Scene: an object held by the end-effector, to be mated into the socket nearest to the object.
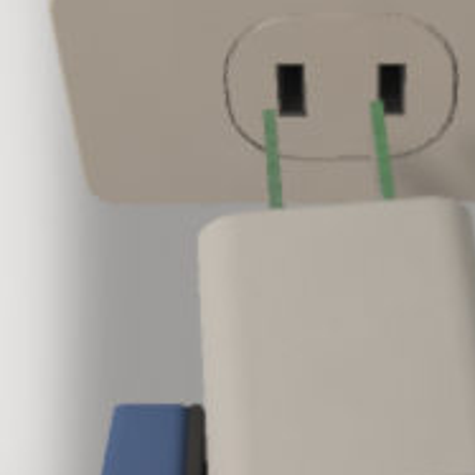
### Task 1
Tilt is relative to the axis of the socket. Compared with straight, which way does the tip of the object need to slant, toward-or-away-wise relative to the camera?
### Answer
Away from the camera
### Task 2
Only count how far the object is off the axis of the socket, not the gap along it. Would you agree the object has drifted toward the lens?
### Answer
Yes
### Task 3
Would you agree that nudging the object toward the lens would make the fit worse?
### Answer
Yes
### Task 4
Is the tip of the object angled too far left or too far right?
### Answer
Too far left
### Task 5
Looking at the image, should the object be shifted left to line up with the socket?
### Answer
No
